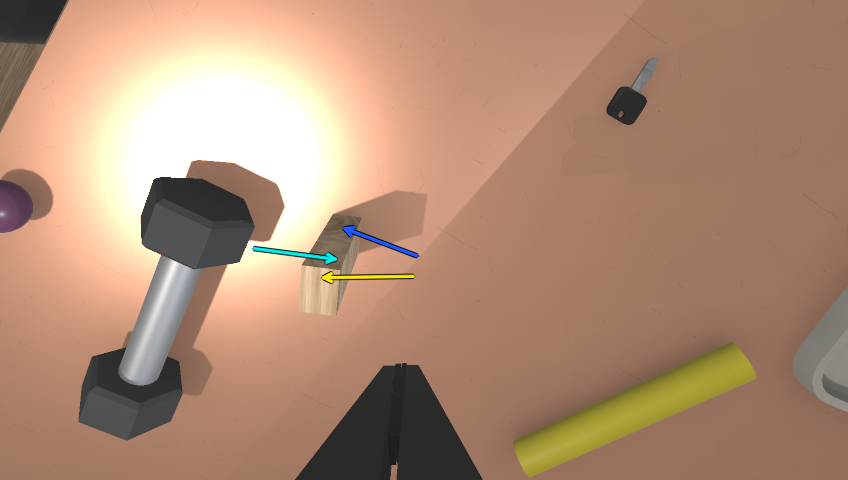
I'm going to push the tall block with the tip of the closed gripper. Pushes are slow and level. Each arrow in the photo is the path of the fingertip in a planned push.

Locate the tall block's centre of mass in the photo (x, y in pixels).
[334, 258]

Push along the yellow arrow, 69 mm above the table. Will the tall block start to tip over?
Yes
